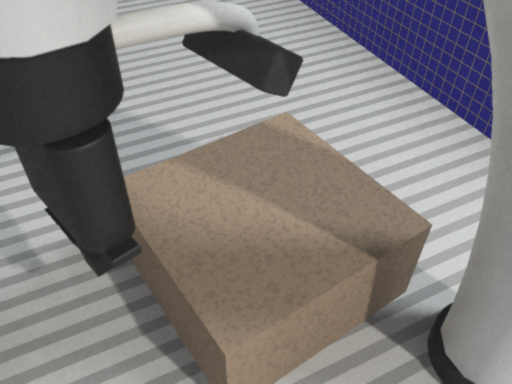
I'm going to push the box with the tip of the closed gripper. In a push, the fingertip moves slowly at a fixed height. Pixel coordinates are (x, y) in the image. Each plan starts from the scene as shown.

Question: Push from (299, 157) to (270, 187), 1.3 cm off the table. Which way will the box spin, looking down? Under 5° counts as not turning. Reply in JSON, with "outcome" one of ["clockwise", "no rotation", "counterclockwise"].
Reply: {"outcome": "counterclockwise"}

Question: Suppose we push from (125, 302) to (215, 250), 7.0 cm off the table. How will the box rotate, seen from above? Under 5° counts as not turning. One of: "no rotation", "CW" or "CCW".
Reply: no rotation

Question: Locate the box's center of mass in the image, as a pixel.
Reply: (262, 240)
